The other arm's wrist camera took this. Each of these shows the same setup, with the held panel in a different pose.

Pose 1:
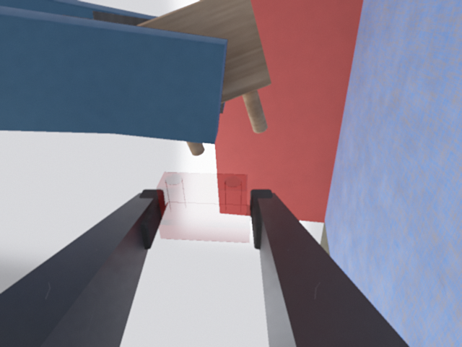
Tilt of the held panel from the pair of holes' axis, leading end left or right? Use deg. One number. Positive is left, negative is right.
-18

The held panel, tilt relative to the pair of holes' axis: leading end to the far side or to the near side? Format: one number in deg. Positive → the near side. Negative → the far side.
3

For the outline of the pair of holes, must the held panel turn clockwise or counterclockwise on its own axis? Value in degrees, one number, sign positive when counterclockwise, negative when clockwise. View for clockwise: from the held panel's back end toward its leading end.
-13

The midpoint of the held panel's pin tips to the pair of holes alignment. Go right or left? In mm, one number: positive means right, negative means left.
-9.2
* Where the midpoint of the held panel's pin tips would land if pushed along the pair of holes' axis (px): (230, 181)
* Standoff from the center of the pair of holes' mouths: 14.7 mm

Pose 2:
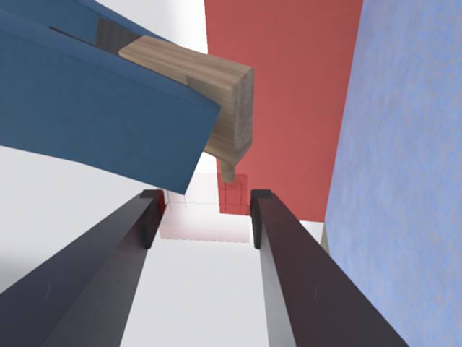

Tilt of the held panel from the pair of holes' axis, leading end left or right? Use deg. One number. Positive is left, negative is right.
-4

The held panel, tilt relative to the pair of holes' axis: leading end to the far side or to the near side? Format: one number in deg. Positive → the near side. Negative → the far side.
-17

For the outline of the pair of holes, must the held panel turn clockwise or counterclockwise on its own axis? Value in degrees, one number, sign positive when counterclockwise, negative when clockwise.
29

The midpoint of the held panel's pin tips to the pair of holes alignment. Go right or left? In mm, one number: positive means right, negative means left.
-0.1
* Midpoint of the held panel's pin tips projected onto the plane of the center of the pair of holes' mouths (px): (203, 180)
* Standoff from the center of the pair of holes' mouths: 5.7 mm

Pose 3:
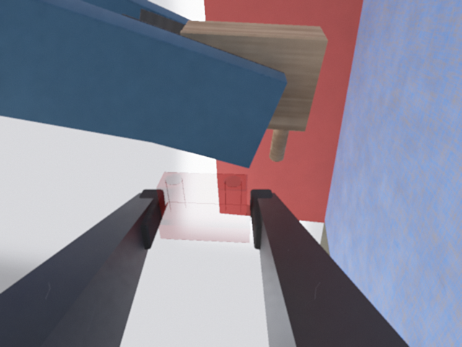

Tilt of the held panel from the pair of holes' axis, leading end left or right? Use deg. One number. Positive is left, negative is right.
2

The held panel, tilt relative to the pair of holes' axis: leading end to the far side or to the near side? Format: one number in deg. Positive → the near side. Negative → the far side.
-9

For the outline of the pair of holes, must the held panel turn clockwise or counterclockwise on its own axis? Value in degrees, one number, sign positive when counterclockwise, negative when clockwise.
0

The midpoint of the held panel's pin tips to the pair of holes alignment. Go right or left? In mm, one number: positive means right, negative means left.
-13.6
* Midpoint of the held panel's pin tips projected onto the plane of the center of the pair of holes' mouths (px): (243, 181)
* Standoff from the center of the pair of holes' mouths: 9.7 mm

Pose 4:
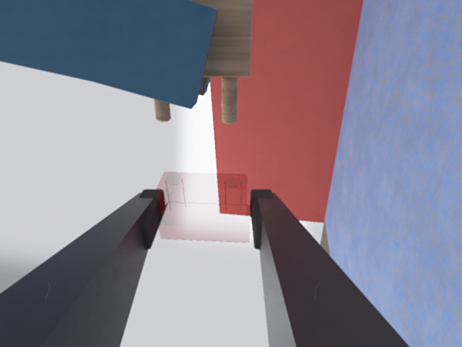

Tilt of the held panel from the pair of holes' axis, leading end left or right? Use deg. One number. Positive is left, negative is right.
2

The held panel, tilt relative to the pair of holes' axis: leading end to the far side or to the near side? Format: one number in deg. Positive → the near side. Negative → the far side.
8

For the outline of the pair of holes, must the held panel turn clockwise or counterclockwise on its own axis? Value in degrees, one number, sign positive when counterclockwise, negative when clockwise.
1

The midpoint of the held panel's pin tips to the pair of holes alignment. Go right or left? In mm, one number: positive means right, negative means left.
0.7
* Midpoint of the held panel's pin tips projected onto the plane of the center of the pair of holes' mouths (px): (200, 176)
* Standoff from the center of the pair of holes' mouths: 20.3 mm

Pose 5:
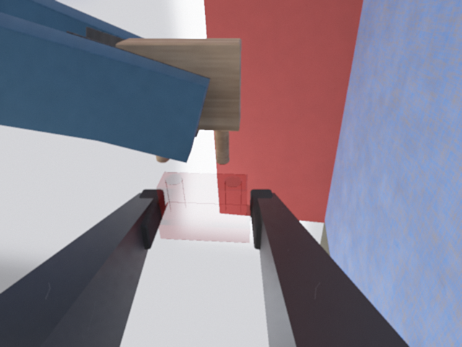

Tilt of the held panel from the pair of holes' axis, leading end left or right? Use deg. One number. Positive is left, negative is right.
0

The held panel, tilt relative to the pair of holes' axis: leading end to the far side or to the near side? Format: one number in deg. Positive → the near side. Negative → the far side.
0

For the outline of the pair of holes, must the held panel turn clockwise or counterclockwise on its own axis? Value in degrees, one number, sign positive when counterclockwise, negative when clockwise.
0

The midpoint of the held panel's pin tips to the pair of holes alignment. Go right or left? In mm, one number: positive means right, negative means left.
2.9
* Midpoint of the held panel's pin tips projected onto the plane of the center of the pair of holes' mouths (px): (194, 174)
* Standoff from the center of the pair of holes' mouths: 5.4 mm

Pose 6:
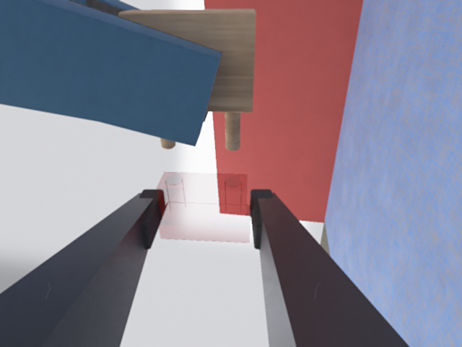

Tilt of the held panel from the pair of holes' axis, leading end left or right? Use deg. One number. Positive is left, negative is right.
0

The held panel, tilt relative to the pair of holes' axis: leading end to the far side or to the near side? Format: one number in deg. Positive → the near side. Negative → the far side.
0

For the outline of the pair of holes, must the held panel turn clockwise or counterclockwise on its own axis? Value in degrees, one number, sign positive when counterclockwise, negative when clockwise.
0

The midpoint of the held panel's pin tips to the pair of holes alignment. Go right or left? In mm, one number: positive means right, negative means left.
0.0
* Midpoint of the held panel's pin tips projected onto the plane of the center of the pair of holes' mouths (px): (203, 180)
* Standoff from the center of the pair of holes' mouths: 12.5 mm

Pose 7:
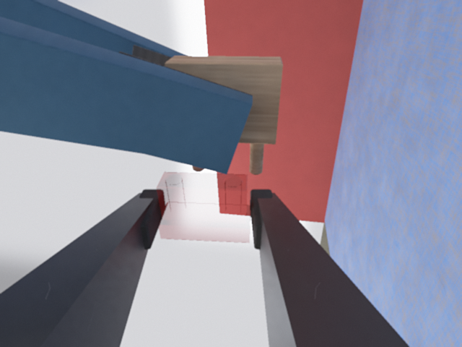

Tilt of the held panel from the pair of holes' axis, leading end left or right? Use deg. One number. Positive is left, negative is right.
0

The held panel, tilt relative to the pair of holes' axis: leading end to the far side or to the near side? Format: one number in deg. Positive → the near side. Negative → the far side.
0

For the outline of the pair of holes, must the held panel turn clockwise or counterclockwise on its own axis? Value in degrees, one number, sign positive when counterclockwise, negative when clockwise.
2

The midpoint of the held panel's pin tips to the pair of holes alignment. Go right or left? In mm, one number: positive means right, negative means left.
-8.4
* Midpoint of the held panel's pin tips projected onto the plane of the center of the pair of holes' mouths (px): (227, 171)
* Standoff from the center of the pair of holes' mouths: 0.3 mm

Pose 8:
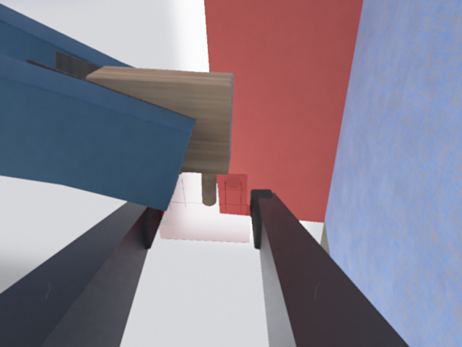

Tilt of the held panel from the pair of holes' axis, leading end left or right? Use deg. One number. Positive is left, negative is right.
2

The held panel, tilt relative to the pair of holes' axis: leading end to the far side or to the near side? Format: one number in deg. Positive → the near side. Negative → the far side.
-1

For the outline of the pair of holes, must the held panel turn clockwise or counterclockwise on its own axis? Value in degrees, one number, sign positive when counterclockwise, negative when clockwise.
0

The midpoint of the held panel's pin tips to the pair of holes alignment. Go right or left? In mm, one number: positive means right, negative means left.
9.3
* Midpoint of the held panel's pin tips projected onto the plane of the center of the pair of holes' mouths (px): (176, 202)
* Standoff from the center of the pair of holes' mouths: 0.7 mm
